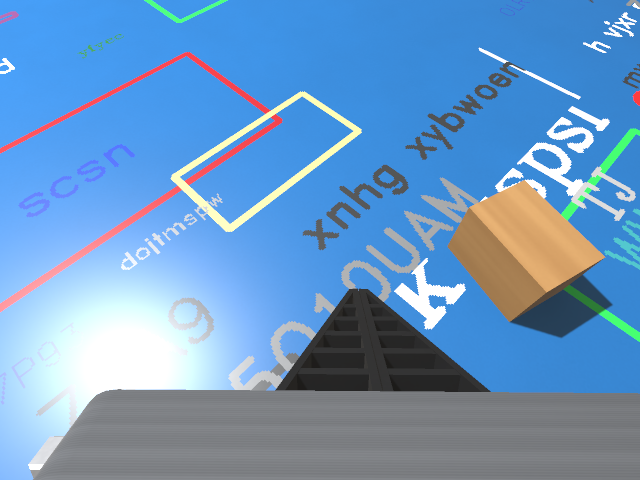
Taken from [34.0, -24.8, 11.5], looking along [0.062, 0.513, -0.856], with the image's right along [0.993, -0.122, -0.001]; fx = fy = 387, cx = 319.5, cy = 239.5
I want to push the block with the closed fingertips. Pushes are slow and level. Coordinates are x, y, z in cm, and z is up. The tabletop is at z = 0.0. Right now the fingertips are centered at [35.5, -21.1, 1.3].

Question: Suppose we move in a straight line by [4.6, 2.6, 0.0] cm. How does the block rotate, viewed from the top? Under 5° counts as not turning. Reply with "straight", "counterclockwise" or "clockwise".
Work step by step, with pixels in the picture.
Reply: The push goes from [357, 308] to [487, 215].
In the picture, it goes mostly right.
The center of mass is at [516, 251]. Projected to the push's height, it's at [519, 247].
The push's line passes above the center of mass.
Pushing right, above the center of mass, turns it clockwise.
Answer: clockwise
